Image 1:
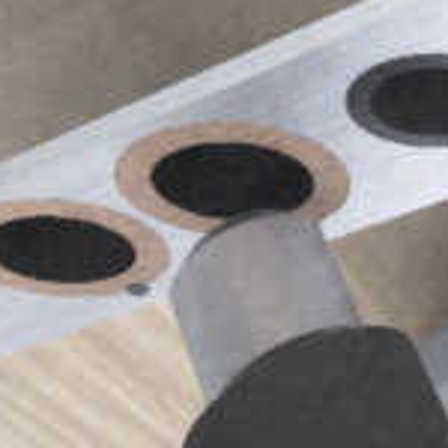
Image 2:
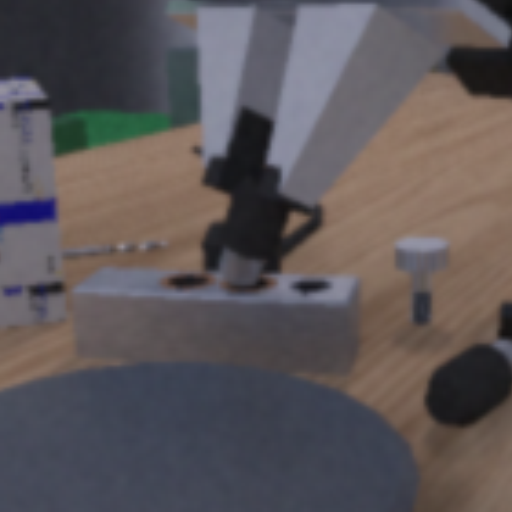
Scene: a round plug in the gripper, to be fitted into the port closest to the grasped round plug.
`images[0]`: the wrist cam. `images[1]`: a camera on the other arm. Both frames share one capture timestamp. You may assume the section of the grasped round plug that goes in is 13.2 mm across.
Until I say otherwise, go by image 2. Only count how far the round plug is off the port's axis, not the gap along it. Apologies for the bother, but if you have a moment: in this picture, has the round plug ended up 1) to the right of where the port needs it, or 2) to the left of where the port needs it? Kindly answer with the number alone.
2
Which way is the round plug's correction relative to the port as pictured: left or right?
Right
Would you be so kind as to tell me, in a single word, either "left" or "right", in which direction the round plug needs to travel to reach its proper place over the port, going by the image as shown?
right
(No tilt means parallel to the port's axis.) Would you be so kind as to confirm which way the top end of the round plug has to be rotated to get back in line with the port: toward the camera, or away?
Away
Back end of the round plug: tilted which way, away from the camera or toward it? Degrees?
Toward the camera, 18.6°
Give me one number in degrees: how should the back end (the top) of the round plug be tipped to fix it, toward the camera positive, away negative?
-18.6°
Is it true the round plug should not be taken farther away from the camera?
No
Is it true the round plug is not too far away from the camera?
Yes
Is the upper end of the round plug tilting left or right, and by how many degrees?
Right, 17.6 degrees
